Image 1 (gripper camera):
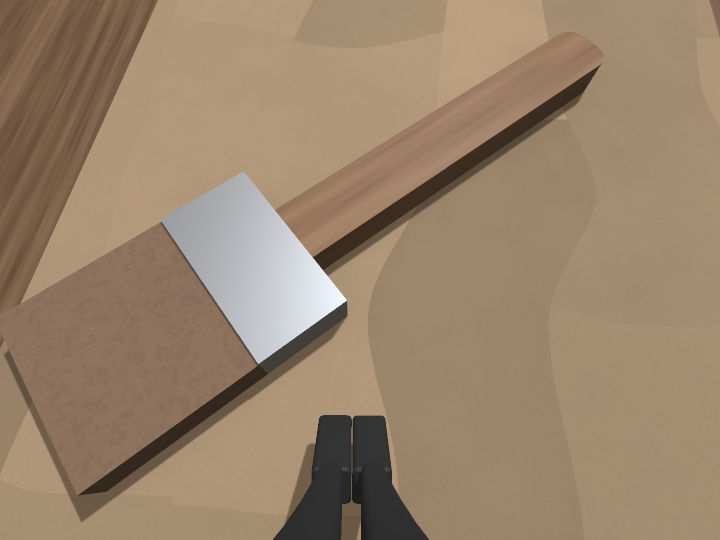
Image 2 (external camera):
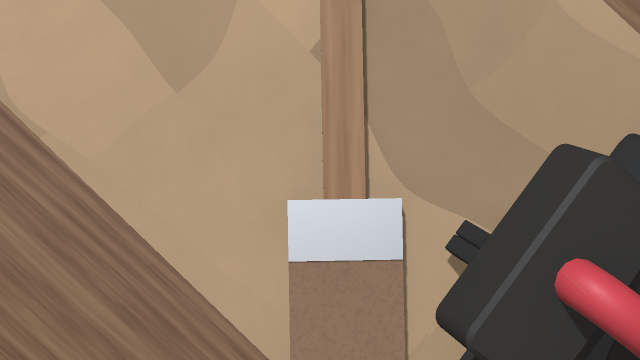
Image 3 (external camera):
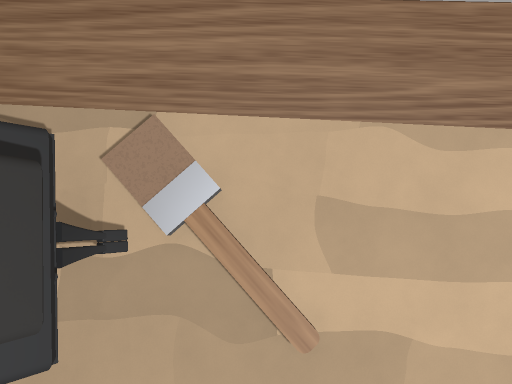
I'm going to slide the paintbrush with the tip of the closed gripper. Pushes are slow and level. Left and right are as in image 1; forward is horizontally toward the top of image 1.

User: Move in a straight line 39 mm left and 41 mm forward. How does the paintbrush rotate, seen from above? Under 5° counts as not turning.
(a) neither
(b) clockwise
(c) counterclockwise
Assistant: b

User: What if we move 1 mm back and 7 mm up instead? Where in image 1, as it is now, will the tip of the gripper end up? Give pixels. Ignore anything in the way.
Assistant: (352, 430)

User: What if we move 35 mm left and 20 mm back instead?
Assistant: (185, 531)
